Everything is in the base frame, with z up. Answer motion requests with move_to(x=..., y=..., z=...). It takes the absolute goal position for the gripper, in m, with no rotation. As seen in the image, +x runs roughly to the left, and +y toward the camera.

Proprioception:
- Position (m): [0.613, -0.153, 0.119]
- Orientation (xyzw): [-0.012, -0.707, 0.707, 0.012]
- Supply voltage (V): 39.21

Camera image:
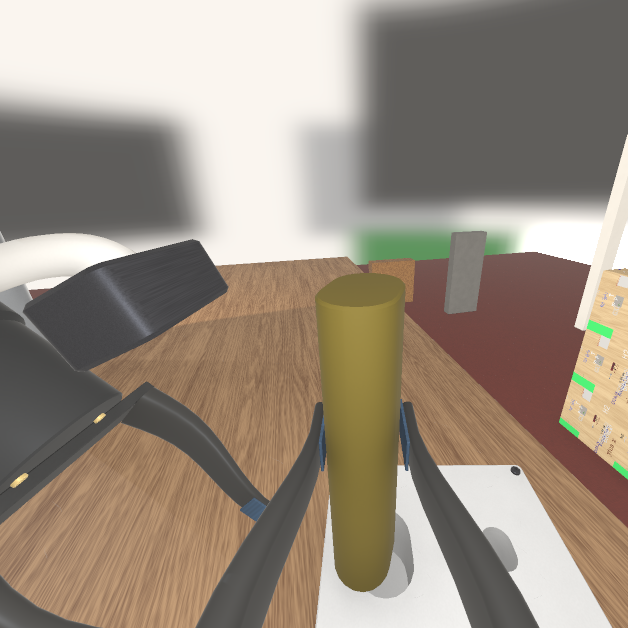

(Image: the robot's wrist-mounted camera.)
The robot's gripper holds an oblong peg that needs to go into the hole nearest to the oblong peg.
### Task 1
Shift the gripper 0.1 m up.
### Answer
move_to(x=0.613, y=-0.153, z=0.219)
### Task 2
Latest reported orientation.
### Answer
[-0.012, -0.707, 0.707, 0.012]
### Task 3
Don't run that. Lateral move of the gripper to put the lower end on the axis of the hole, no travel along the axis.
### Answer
move_to(x=0.604, y=-0.152, z=0.119)
